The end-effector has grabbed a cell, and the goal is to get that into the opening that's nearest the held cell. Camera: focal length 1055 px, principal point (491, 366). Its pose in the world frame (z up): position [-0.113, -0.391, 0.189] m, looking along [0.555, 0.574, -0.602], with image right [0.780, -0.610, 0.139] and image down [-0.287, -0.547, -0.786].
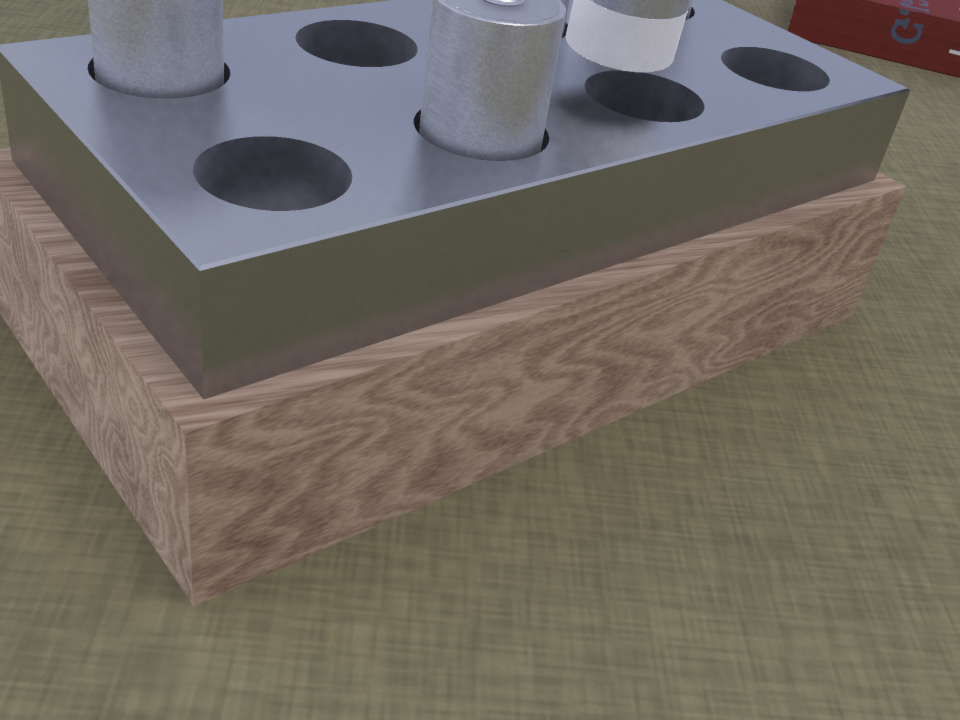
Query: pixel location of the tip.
(619, 48)
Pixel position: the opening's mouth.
(644, 95)
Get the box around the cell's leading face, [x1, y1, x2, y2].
[565, 24, 672, 73]
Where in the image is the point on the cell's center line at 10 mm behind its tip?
(629, 7)
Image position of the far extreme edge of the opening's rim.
(648, 73)
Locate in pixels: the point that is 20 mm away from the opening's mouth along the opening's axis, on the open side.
(664, 11)
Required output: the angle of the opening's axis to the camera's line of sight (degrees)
69°
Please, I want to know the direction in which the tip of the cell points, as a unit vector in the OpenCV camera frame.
[-0.17, 0.75, 0.64]
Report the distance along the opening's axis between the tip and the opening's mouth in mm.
7 mm
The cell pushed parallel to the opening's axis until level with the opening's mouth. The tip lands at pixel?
(612, 78)
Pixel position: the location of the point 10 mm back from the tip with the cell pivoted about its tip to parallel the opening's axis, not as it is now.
(628, 6)
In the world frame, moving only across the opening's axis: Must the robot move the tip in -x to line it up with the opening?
No
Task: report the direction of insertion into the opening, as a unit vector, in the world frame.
[0.00, 0.00, -1.00]
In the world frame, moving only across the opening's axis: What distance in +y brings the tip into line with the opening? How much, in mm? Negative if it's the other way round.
-10
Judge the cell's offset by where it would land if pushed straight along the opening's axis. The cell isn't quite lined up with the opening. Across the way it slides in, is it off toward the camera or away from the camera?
away
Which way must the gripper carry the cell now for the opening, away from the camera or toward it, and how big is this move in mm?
Toward the camera, 6 mm.
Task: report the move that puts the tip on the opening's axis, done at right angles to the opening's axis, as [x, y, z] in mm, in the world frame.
[0.7, -10.4, 0.0]
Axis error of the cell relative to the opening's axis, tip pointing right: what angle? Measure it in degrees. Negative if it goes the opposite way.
-2
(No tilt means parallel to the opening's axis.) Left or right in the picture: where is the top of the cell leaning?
Right
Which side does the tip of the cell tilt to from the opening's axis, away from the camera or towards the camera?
Away
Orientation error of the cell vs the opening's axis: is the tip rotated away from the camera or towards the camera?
Away
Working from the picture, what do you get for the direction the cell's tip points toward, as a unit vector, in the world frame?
[0.01, 0.06, -1.00]
